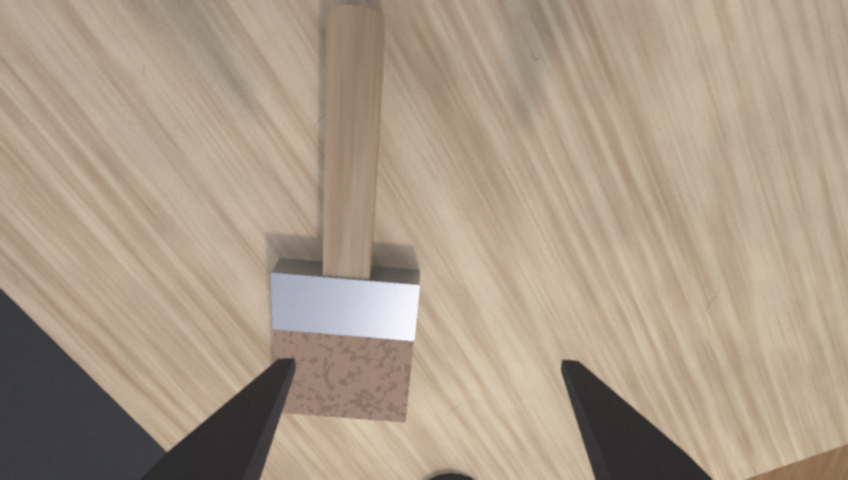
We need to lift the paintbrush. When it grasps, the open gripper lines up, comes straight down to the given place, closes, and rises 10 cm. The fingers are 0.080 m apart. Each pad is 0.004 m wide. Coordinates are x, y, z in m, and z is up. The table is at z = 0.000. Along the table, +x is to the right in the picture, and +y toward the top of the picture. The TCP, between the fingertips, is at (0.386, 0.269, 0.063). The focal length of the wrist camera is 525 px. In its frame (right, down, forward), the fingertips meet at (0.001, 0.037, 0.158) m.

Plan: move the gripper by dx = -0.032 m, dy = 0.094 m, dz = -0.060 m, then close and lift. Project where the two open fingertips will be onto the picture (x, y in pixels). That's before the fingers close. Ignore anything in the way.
(213, 19) and (454, 19)

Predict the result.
It's held firmly, and lifts cleanly.

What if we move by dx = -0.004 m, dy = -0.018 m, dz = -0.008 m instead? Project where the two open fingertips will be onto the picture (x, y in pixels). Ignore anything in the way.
(294, 391) and (536, 392)

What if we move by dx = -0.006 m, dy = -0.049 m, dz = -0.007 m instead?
(296, 462) and (523, 464)
